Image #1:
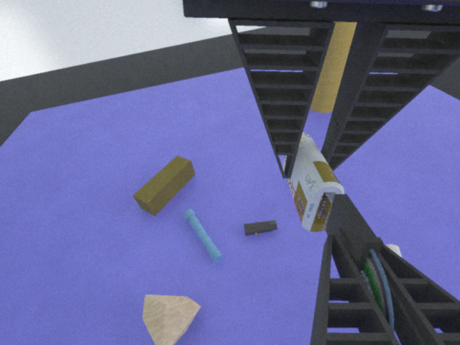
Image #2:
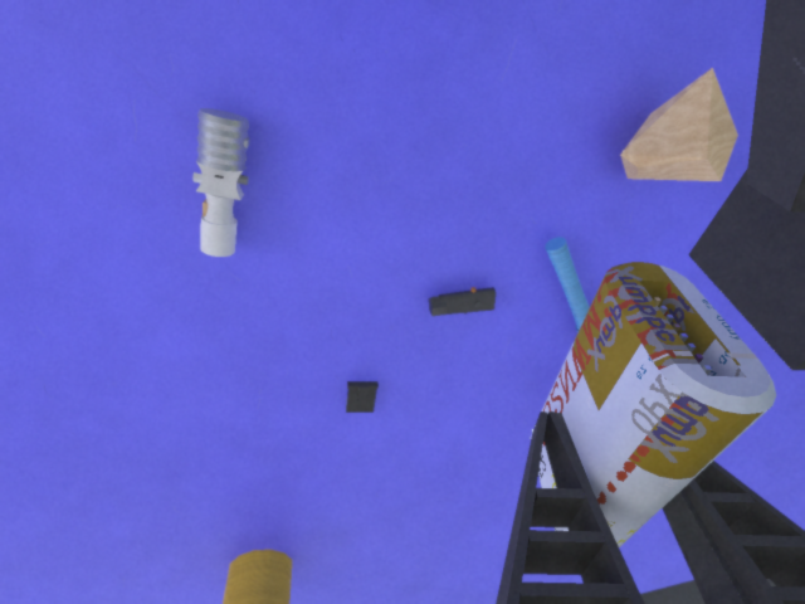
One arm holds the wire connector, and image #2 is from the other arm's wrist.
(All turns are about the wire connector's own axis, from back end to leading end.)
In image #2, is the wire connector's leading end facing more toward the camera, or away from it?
away
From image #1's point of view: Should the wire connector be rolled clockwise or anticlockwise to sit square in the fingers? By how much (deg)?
3 degrees clockwise
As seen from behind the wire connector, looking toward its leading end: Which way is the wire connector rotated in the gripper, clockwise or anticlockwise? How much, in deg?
3 degrees anticlockwise
